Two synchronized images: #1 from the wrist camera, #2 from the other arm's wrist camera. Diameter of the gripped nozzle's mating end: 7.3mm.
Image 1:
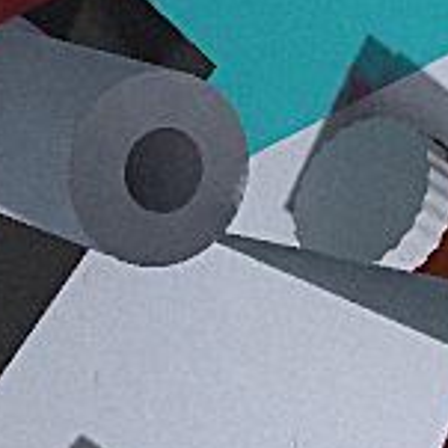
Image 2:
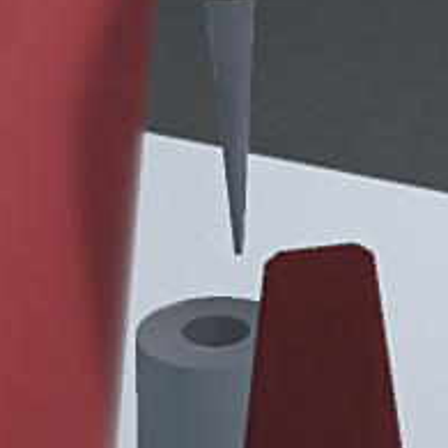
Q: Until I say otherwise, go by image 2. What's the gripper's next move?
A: Swing the gripped nozzle's rear end 2° to the right, pivoting on its tip. Shift the gripped nozzle 3.5 mm to the left and 4.6 mm toward the viewer. Then guide it straight in.
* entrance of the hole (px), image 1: [164, 170]
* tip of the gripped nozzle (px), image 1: [218, 236]
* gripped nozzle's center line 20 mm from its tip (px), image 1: [339, 275]
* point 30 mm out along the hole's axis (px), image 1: [331, 226]
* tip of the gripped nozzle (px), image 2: [238, 253]
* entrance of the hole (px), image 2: [216, 330]
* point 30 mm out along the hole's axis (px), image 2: [216, 143]
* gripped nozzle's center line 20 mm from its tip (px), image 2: [234, 129]
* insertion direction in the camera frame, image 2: [-0.03, 0.97, 0.23]
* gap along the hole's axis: 10.7 mm
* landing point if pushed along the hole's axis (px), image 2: [238, 316]
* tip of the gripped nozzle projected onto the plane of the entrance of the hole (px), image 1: [164, 216]

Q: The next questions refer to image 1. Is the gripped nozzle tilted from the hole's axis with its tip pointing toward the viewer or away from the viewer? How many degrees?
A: 2° toward

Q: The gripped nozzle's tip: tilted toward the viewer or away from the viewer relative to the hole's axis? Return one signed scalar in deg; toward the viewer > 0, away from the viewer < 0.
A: 2
